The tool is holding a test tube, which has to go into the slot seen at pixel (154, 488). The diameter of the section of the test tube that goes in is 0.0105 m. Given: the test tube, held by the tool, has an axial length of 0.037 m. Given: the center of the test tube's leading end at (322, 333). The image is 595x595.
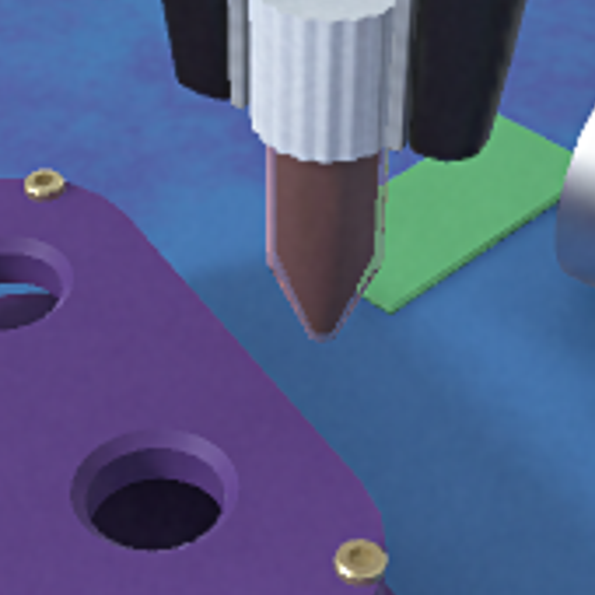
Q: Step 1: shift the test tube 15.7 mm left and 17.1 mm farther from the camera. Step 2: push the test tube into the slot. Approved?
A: No. That move goes the wrong way. Shift the test tube 15.7 mm left and 17.1 mm closer to the camera. Then push it straight in.

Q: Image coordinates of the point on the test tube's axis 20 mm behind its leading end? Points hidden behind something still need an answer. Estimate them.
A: (327, 158)

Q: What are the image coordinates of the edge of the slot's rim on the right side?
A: (224, 486)

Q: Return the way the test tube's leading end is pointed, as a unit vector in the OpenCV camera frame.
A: [0.04, 0.70, 0.71]

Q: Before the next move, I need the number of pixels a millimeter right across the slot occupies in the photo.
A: 11.2

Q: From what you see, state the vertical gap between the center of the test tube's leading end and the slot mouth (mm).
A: 2.8

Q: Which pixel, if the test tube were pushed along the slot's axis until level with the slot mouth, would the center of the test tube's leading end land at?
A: (322, 354)
